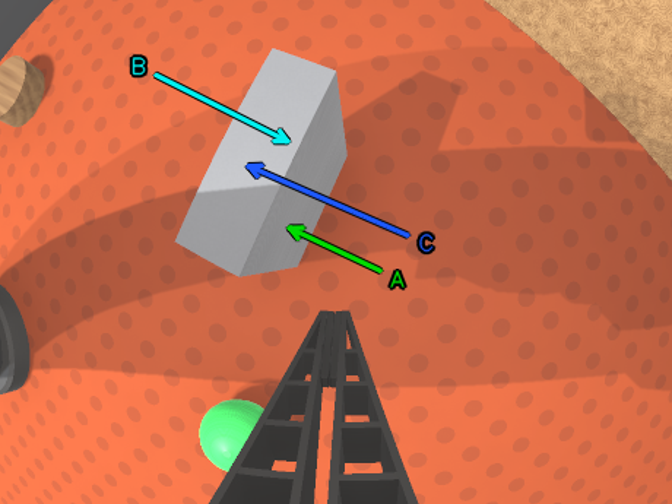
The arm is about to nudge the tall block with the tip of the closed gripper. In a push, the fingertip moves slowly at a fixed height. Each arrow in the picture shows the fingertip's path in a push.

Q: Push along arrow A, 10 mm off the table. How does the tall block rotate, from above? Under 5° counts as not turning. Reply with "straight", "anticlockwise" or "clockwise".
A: clockwise

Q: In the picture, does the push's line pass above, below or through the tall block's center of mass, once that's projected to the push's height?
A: Below it

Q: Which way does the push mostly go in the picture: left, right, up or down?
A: left
